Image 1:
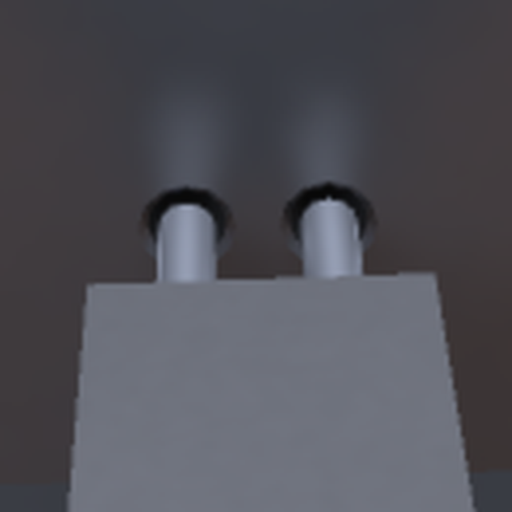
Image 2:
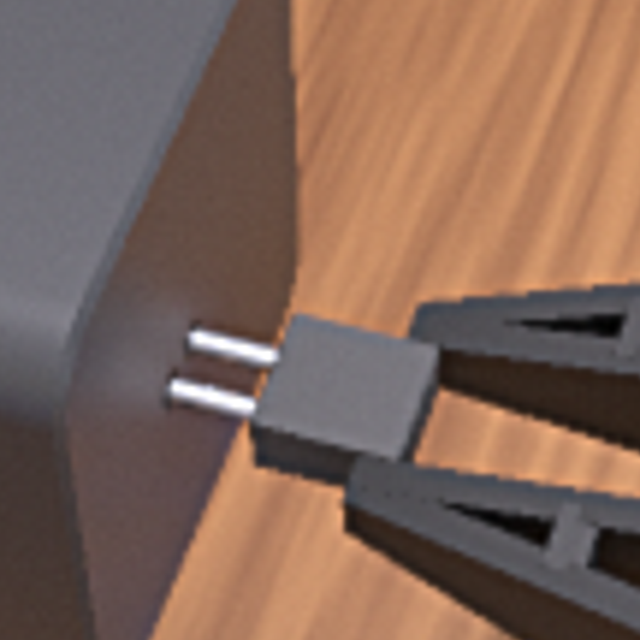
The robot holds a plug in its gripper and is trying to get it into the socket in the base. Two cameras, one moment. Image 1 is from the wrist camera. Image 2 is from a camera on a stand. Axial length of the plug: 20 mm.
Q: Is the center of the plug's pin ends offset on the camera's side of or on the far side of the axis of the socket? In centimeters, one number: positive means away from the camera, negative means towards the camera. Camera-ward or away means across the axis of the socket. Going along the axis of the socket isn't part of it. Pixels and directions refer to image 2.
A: -0.01
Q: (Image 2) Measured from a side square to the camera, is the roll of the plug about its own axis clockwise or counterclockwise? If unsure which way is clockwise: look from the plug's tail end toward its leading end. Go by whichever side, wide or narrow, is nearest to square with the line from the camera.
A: Clockwise
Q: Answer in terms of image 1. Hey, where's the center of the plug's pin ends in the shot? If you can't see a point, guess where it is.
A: (258, 226)
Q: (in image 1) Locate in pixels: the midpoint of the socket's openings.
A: (258, 226)
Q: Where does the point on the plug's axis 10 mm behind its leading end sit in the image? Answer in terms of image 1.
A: (265, 405)
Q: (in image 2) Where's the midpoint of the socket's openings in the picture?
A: (181, 365)
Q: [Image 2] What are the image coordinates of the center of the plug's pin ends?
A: (183, 365)
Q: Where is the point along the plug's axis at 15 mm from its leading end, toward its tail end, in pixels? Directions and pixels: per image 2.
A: (363, 411)
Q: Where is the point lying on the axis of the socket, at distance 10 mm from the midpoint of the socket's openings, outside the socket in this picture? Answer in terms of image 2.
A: (300, 397)
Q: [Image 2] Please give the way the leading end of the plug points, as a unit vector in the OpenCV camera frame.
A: [-0.95, -0.24, 0.19]
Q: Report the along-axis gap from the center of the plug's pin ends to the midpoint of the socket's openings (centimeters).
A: 0.02 cm
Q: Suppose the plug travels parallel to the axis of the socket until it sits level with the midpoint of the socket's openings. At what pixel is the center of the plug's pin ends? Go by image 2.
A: (181, 364)
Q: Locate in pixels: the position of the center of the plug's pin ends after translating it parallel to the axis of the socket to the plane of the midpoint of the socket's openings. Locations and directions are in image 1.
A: (257, 223)
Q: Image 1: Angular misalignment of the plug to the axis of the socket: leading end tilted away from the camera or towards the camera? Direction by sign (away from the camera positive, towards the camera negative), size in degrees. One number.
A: 0
